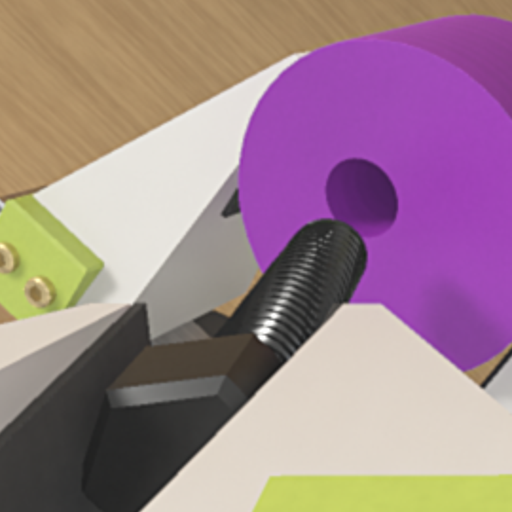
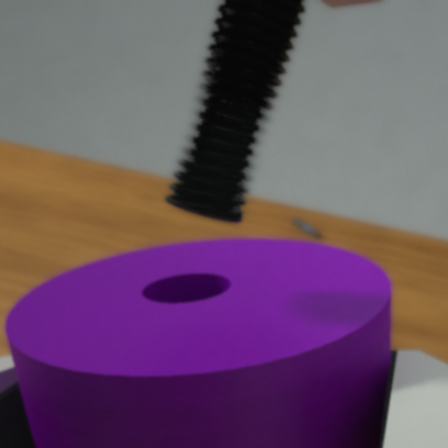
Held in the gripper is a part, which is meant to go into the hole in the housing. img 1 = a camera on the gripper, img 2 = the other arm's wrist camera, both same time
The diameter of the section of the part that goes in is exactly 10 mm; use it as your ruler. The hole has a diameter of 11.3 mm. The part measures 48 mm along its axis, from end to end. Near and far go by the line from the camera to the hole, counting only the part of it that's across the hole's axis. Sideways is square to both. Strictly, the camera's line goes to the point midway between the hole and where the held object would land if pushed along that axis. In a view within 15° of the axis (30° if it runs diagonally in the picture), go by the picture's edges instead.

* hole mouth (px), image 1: (361, 198)
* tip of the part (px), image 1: (329, 253)
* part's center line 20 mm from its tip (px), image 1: (285, 323)
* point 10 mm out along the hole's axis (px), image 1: (317, 220)
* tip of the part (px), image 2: (204, 211)
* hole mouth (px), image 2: (187, 287)
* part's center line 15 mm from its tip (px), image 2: (236, 99)
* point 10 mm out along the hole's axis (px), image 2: (178, 217)
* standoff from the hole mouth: 11.3 mm
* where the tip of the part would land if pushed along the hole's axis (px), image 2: (213, 292)
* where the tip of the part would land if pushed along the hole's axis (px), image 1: (377, 225)

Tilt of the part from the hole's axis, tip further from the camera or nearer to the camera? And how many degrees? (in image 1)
18° further

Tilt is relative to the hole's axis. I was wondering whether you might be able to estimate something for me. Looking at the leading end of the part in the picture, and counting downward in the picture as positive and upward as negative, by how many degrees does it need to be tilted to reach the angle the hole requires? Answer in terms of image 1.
+11°

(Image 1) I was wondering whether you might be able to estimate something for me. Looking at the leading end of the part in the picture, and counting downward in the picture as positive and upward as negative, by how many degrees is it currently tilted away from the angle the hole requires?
-11°

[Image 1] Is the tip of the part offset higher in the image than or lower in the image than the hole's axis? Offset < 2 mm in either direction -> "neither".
lower

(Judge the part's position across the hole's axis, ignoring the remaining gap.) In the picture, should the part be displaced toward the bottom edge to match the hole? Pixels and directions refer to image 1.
No
